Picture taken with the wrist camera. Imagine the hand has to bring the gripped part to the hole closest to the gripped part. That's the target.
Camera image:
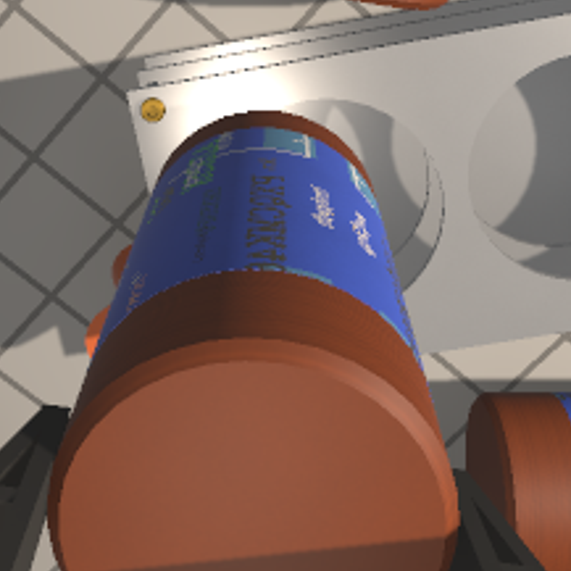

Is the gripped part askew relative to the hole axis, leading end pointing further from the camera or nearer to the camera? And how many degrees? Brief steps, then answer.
If it were straight, the gripped part would be seen about 22° from end-on
It's seen about 22° from end-on
Its tail end leans 22 - 22 = 0°
So: 0°
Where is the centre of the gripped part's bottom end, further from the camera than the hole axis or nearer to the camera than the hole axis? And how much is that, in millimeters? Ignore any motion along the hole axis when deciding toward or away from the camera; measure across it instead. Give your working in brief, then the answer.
Leading end at (263, 215), hole at (324, 214)
Gap along the axis ≈ 13.3 mm
Pushed straight in, it lands at (263, 195)
Its miss has a component of 24.8 px nearer to the camera
Scale that way ≈ 3.69 px/mm
Offset = 24.8 / 3.69 = 6.7 mm
So: 6.7 mm nearer
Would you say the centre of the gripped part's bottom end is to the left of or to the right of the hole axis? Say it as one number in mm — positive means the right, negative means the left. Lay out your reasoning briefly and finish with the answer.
Leading end at (263, 215), hole at (324, 214)
Gap along the axis ≈ 13.3 mm
Pushed straight in, it lands at (263, 195)
Its miss has a component of 59.2 px to the left
Scale that way ≈ 3.96 px/mm
Offset = 59.2 / 3.96 = 14.9 mm
So: -14.9
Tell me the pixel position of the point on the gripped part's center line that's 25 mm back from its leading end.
(261, 260)
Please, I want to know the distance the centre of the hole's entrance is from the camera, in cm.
23.8 cm
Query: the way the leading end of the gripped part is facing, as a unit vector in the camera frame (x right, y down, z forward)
[0.03, -0.26, 0.96]
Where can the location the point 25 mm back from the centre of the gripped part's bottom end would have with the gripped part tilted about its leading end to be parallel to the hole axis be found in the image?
(264, 260)
